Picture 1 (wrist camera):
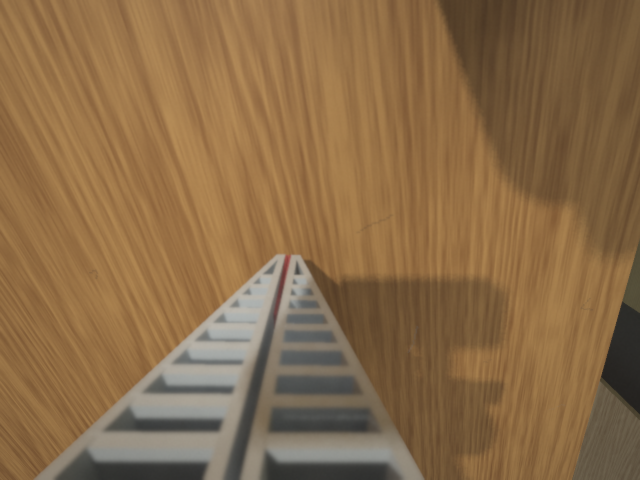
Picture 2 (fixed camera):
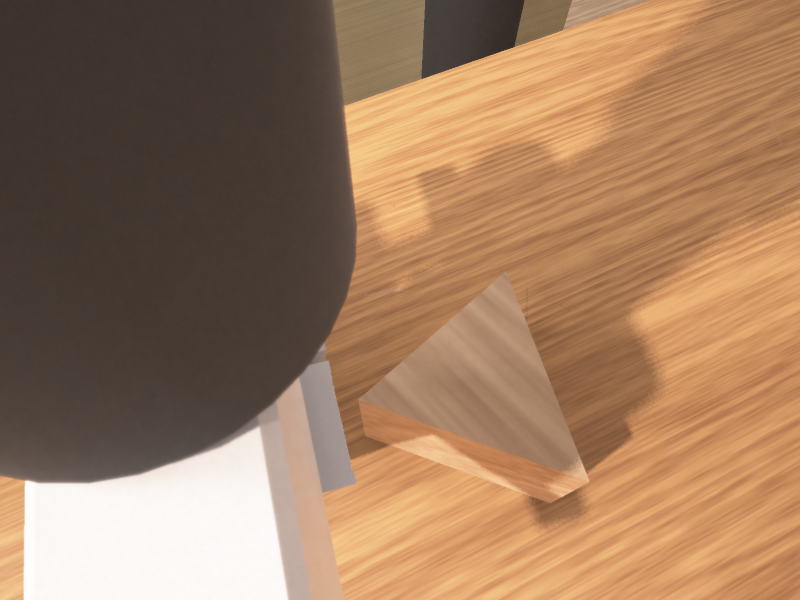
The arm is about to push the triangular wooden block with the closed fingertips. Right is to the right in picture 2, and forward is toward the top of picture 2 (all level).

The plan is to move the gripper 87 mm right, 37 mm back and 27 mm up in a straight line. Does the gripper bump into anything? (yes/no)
no
